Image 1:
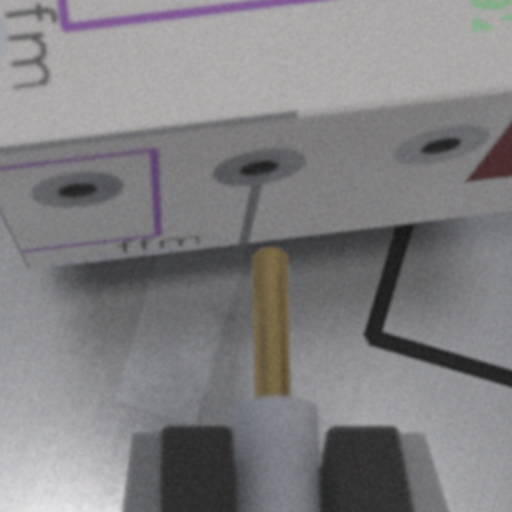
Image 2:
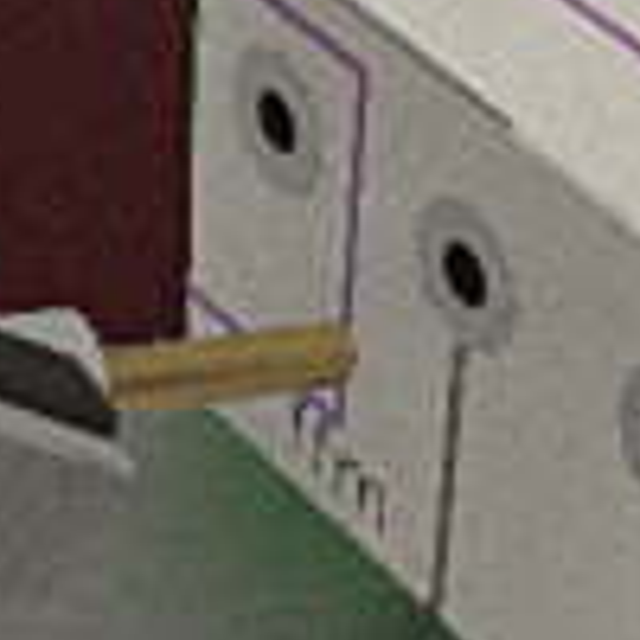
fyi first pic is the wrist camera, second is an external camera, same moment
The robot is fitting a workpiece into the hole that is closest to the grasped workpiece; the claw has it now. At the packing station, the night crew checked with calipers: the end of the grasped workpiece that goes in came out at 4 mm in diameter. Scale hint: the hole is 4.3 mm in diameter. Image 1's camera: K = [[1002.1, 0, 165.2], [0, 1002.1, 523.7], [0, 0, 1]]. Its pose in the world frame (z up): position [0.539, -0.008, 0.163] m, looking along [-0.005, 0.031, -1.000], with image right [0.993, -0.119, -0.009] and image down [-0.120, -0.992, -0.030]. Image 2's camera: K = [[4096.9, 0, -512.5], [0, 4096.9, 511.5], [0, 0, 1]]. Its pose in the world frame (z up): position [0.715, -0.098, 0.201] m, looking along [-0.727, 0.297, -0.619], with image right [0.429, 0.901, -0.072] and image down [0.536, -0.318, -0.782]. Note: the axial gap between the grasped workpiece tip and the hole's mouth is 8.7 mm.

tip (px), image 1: [269, 252]
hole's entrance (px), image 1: [259, 168]
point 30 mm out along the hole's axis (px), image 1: [293, 442]
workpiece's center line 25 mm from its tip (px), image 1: [274, 473]
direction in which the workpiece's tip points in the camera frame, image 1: [0.00, -0.98, 0.18]
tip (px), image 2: [344, 352]
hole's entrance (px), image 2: [465, 275]
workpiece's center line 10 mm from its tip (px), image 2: [195, 372]
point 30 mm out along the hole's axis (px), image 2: [34, 431]
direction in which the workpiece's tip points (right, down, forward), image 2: [0.94, -0.13, 0.30]
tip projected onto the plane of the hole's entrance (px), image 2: [465, 308]
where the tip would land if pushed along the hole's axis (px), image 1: [260, 175]
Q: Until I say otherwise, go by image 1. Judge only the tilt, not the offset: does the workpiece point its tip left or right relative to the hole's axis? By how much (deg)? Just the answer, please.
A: right, 5°
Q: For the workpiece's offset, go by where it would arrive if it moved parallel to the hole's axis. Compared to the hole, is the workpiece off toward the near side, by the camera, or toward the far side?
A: Toward the far side, 2.3 mm.
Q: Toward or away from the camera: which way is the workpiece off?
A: Away from the camera
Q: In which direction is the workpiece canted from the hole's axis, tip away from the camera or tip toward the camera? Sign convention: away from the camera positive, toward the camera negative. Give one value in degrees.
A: +10
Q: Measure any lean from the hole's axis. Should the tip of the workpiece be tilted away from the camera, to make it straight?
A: No
